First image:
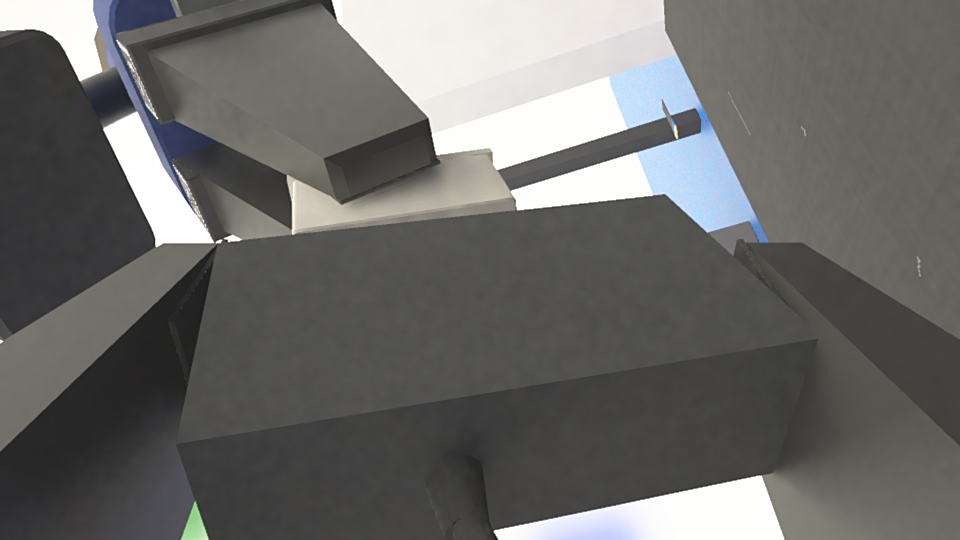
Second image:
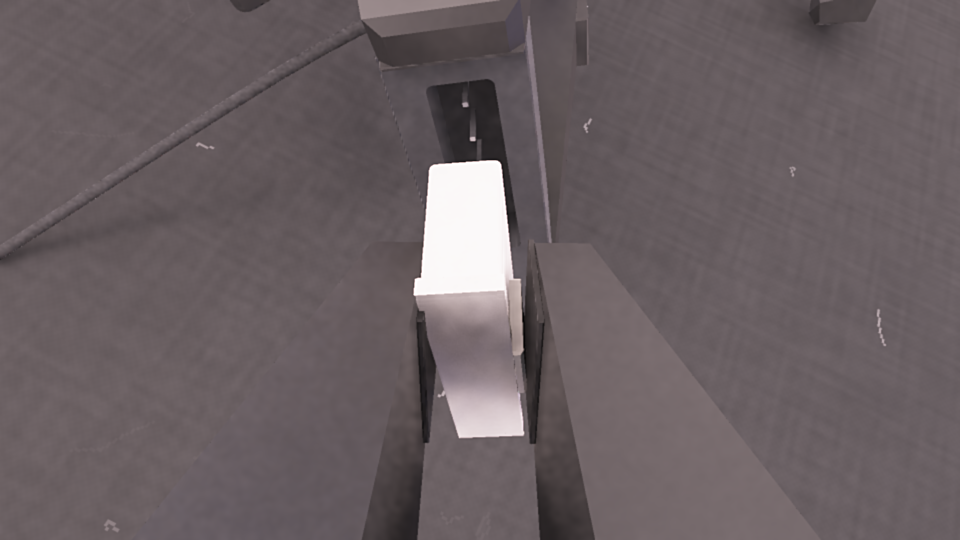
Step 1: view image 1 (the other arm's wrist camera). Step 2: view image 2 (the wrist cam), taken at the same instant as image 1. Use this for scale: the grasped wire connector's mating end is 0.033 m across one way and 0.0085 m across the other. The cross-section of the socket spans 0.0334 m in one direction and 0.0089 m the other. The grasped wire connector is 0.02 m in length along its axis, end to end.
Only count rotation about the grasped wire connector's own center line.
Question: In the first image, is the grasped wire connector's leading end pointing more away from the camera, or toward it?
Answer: Toward
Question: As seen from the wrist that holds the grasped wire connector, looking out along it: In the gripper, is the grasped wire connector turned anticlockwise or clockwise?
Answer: Anticlockwise
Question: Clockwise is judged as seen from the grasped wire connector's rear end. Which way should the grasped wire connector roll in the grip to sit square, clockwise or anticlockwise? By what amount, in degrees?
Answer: 6 degrees clockwise
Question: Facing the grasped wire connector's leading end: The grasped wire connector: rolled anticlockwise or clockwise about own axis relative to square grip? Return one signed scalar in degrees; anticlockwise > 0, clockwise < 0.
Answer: -6
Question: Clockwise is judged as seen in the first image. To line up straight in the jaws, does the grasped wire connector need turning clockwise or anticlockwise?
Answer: Anticlockwise
